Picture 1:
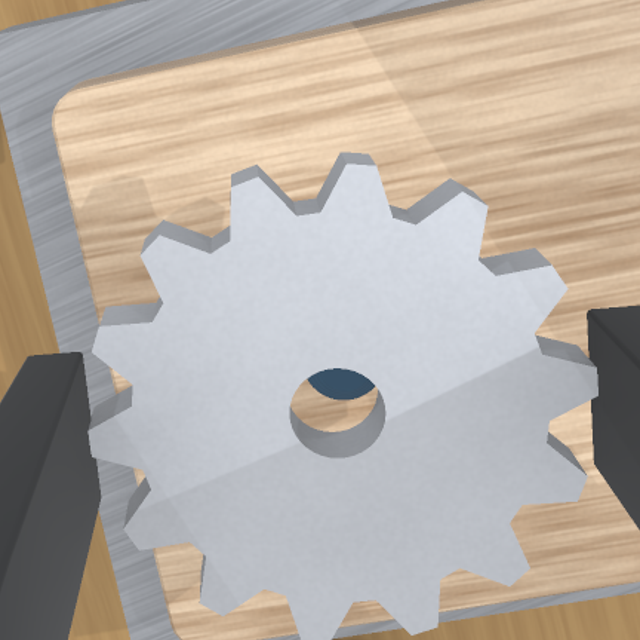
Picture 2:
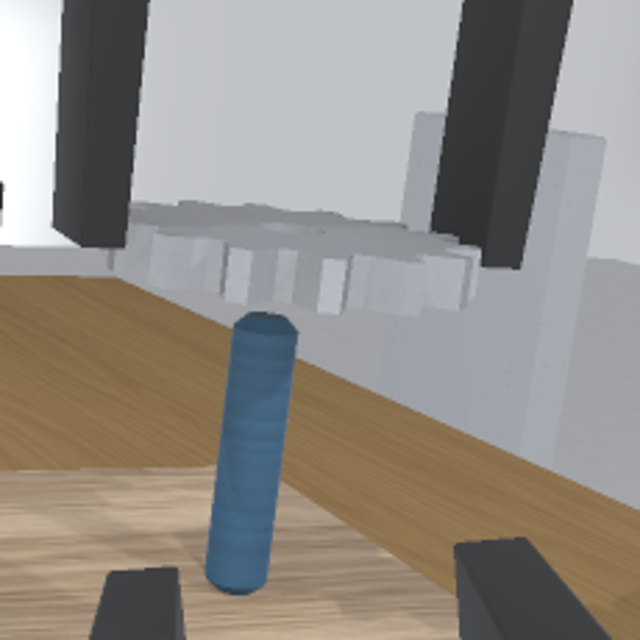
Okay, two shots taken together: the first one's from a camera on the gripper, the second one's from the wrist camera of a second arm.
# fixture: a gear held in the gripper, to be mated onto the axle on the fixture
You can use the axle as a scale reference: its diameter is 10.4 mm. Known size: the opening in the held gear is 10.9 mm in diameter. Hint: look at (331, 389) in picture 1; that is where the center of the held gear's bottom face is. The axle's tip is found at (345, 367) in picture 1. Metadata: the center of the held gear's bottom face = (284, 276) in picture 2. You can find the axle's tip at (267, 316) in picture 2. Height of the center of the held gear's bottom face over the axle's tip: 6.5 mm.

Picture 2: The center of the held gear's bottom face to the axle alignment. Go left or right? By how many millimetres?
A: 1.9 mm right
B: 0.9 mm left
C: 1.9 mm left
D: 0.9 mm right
C
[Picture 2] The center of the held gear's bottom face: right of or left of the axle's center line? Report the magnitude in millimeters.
Right, 1.9 mm
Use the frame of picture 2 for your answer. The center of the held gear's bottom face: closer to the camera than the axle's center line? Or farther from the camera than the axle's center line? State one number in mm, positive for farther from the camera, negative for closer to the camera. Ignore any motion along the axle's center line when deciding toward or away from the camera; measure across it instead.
1.0
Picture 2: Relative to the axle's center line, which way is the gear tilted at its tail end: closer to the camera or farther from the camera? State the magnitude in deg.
0 degrees
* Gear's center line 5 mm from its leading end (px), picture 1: (335, 405)
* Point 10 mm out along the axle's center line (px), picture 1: (352, 397)
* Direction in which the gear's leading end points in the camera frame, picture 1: [0.09, -0.19, 0.98]
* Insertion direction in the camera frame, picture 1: [0.09, -0.20, 0.98]
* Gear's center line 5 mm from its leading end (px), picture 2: (288, 244)
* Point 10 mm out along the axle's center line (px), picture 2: (274, 253)
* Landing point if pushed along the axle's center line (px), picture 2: (279, 316)
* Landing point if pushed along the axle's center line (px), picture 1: (327, 370)
